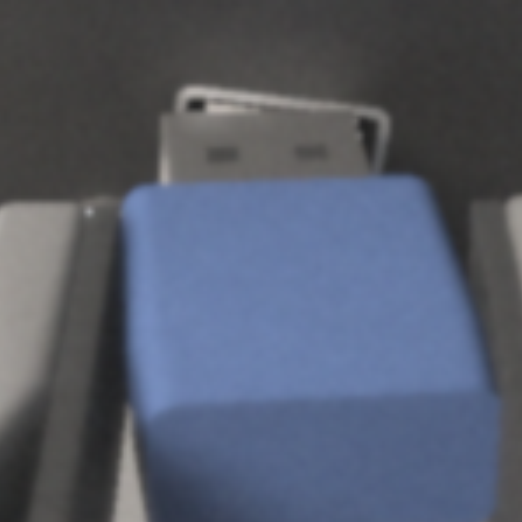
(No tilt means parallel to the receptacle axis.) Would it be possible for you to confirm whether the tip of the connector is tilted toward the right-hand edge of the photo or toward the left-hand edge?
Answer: It is tilted toward the left-hand edge.
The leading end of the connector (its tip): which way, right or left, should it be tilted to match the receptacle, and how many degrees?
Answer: Right, 7°
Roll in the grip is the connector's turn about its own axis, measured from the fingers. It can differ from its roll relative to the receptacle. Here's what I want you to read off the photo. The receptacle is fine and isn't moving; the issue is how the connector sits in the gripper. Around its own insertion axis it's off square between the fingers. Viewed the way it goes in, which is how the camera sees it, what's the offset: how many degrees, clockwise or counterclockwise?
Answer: 3 degrees clockwise
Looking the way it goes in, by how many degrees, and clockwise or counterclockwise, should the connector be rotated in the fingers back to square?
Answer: It should be rotated 3° counterclockwise back to square.
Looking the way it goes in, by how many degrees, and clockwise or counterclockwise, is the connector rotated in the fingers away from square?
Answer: It's rotated 3° clockwise away from square.
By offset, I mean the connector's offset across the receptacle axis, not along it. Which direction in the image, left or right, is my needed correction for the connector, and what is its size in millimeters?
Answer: Right, 1 mm
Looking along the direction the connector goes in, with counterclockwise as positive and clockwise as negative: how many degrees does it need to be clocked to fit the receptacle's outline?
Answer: -6°
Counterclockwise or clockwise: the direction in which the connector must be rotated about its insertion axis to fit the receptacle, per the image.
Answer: clockwise
